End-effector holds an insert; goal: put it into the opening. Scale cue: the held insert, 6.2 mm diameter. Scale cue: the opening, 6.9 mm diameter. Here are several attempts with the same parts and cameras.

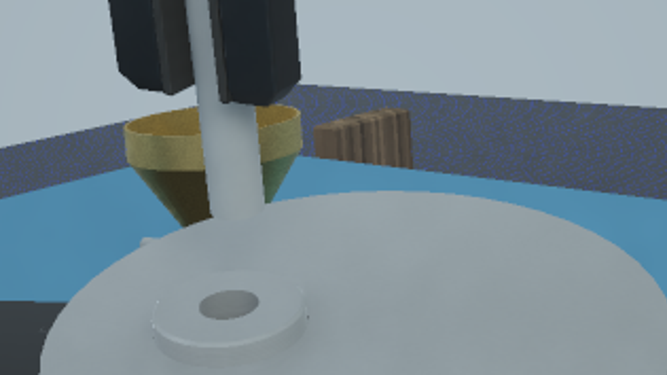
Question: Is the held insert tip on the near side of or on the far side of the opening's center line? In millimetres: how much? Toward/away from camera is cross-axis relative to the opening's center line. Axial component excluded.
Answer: far side, 2.9 mm
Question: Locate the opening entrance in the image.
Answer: [228, 304]

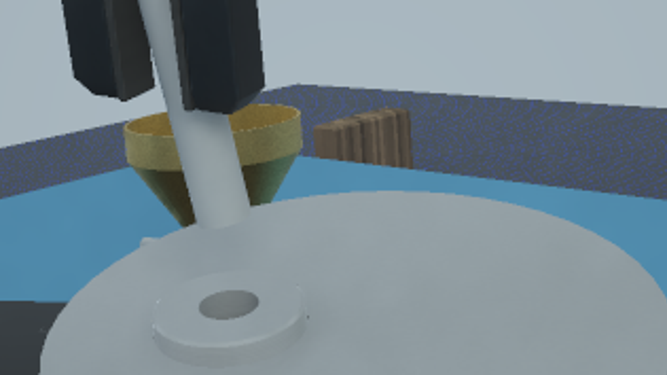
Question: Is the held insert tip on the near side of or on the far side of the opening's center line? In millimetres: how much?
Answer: far side, 1.2 mm
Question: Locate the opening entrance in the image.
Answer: [228, 304]

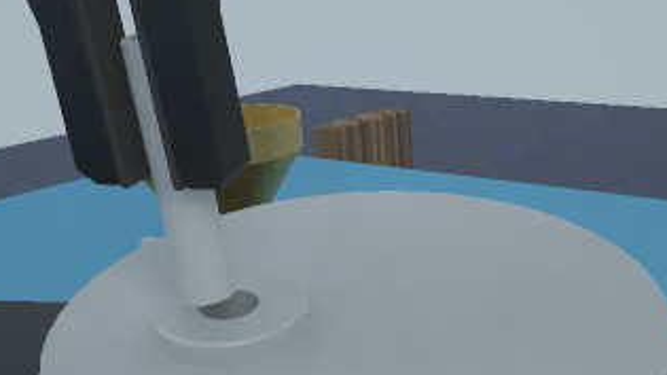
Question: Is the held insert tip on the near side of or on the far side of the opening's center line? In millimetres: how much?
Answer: near side, 0.3 mm
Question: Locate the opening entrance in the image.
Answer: [228, 304]

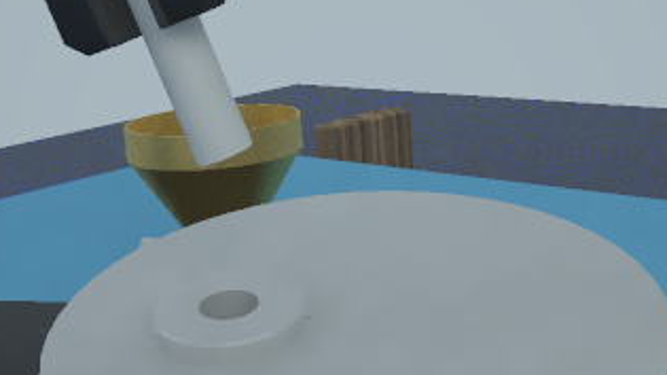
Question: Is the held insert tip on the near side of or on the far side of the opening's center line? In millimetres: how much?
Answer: near side, 3.3 mm
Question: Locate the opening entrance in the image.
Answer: [228, 304]

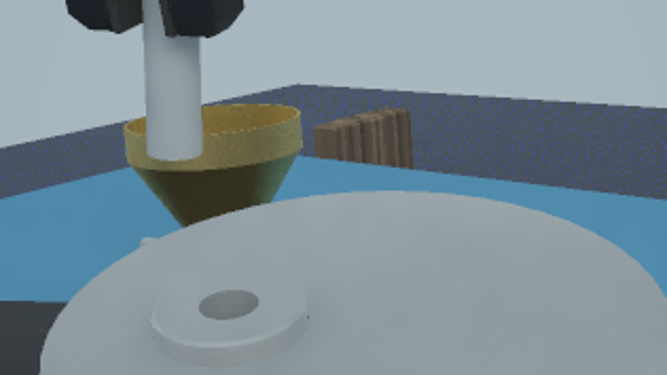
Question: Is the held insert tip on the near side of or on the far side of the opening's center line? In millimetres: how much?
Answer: far side, 7.0 mm
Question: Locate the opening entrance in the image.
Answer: [228, 304]

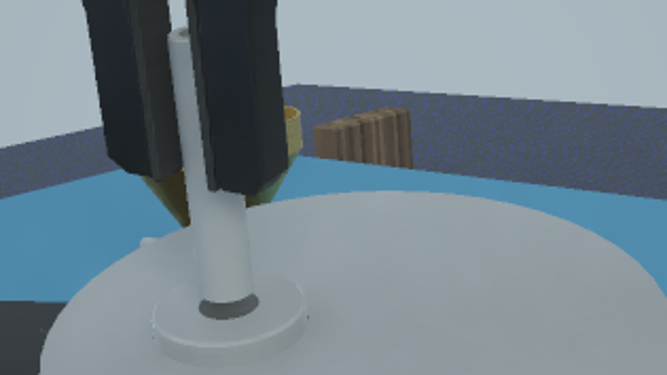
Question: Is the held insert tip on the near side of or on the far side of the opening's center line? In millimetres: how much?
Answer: 0.0 mm
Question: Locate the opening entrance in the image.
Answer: [228, 304]

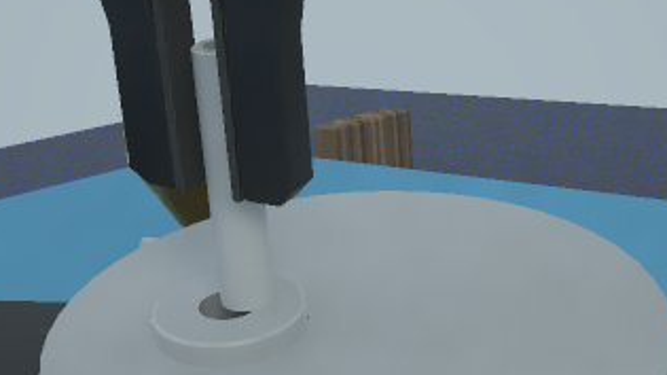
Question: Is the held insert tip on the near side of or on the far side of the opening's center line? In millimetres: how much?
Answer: far side, 0.6 mm
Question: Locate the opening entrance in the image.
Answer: [228, 304]

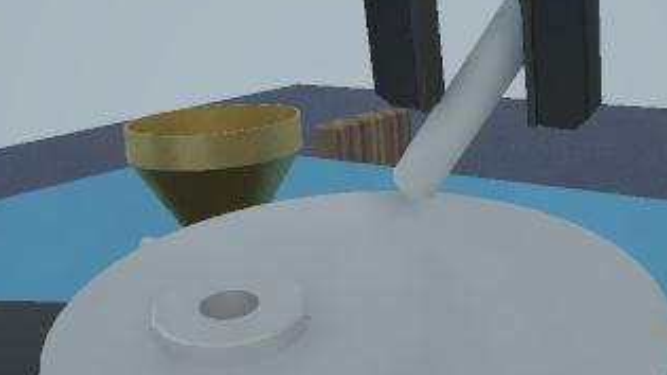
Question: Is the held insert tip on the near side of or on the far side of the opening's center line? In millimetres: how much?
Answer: far side, 22.7 mm
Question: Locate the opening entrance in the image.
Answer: [228, 304]
